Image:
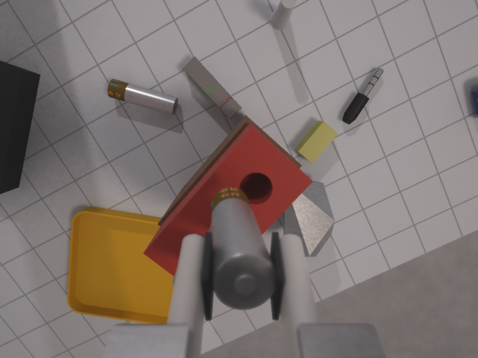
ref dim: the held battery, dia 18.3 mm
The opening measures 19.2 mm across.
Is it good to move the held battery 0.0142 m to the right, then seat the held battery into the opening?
No. Tilt the held battery's rear end 5 deg to the left and 2 deg toward the viewer, pivoting on its tip. Then make that move, and push it straight in.
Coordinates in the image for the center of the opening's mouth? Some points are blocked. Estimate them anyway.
[255, 188]
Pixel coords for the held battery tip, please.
[230, 205]
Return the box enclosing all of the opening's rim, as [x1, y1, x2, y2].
[239, 172, 272, 204]
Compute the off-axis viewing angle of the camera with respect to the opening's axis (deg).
15
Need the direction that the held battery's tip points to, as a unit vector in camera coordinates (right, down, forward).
[-0.09, -0.26, 0.96]
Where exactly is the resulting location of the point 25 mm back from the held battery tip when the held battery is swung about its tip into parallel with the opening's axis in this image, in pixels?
[228, 224]
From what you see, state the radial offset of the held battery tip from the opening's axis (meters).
0.0142
